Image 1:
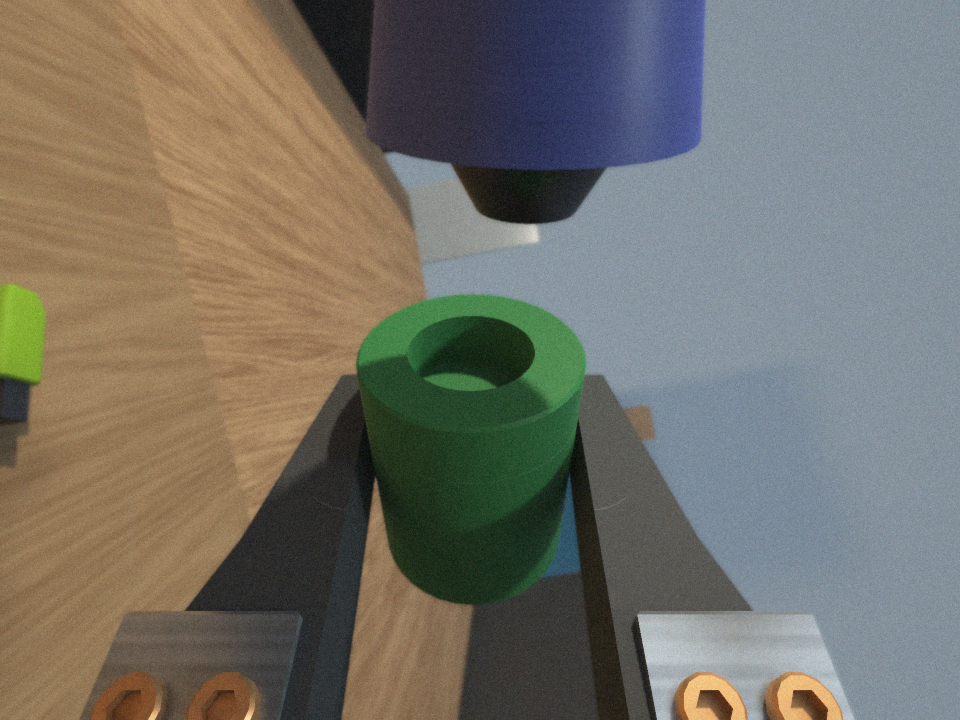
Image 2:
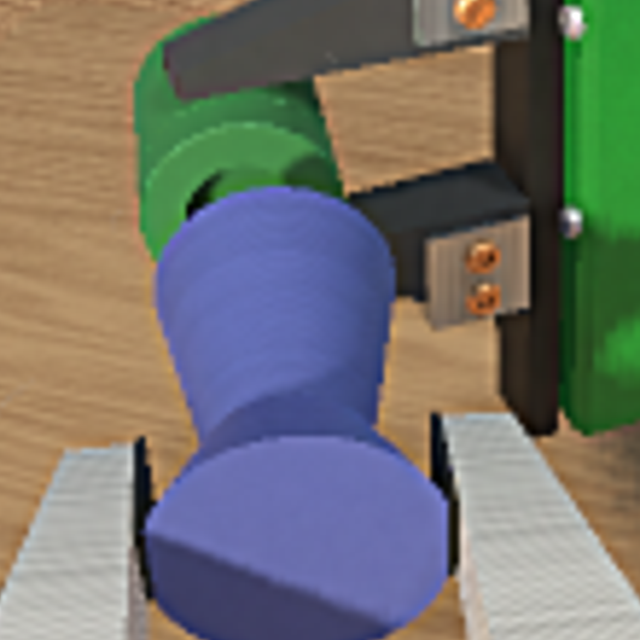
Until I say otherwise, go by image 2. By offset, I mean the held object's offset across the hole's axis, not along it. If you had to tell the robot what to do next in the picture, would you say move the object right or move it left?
I'd say move it left.
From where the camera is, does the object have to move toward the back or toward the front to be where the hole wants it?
back
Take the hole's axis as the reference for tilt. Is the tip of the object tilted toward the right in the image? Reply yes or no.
yes
